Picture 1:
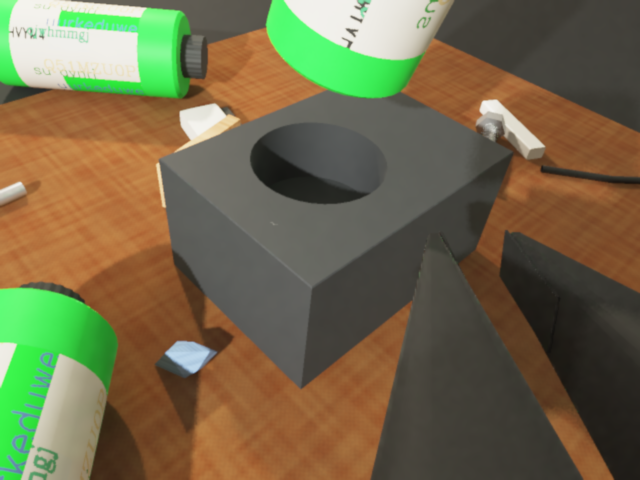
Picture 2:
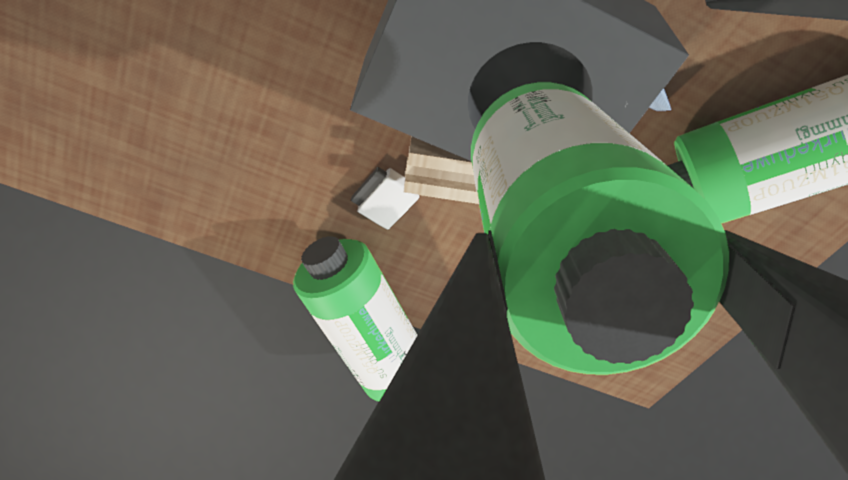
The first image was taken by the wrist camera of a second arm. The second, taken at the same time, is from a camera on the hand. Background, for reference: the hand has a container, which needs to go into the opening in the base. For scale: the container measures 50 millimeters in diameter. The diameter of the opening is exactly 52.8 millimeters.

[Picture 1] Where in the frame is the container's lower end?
(339, 51)
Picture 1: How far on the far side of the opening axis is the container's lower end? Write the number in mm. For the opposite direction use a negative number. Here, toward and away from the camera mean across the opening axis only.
-0.1
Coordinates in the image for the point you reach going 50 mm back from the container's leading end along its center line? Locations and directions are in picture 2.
(563, 195)
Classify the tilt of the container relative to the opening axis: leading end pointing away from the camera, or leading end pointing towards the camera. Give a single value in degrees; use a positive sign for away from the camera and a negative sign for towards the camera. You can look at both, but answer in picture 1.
6
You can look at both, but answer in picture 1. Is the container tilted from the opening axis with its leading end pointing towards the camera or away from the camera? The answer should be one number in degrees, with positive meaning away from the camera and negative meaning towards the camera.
6
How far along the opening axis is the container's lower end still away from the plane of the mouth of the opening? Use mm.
43.9 mm
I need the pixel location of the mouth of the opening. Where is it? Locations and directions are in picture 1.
(319, 159)
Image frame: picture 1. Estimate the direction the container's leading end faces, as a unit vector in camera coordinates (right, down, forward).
[-0.33, 0.59, 0.74]
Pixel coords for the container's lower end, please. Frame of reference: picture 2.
(538, 150)
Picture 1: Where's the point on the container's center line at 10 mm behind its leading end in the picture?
(350, 24)
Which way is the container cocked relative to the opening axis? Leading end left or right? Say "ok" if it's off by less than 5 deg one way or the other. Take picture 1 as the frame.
Left
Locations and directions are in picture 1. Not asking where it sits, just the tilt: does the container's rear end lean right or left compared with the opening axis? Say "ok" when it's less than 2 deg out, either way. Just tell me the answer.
Right
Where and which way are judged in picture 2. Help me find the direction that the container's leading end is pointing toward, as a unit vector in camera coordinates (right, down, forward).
[0.02, -0.40, 0.92]
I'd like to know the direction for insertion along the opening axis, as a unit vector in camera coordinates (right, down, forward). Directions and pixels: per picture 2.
[0.04, -0.64, 0.77]
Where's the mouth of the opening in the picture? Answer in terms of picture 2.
(529, 102)
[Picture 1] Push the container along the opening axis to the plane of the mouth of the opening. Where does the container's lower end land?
(326, 160)
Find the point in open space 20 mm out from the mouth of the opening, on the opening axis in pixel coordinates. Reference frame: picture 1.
(323, 113)
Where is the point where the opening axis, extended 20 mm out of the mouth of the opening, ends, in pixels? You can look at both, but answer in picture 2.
(533, 125)
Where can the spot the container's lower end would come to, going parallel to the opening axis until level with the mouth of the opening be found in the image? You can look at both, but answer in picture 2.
(528, 95)
